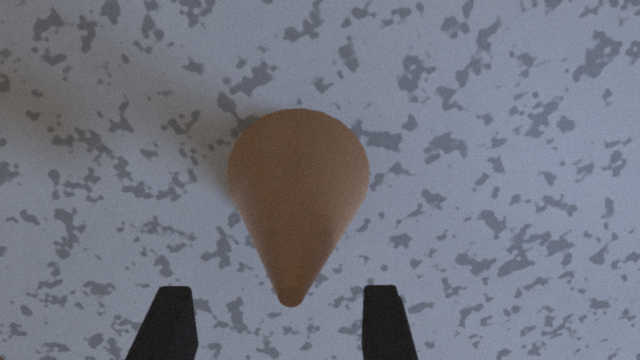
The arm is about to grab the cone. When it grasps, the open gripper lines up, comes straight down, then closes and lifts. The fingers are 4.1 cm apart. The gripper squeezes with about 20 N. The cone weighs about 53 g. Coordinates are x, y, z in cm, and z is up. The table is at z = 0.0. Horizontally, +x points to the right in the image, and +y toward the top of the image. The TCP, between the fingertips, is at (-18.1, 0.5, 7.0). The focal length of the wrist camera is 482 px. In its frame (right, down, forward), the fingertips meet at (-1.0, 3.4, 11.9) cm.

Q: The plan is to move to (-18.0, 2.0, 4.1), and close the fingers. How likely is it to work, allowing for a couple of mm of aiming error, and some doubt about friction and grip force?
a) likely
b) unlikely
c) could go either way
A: a

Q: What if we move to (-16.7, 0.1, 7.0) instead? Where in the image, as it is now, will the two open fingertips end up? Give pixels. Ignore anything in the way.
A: (253, 329) and (417, 327)

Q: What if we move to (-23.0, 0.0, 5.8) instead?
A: (28, 305) and (179, 303)

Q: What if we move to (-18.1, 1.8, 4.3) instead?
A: (212, 219) and (354, 218)

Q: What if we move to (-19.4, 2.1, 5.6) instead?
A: (150, 231) and (307, 231)

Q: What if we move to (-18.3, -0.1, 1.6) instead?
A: (225, 230) and (341, 229)

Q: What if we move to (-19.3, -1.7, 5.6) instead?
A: (171, 343) and (312, 342)
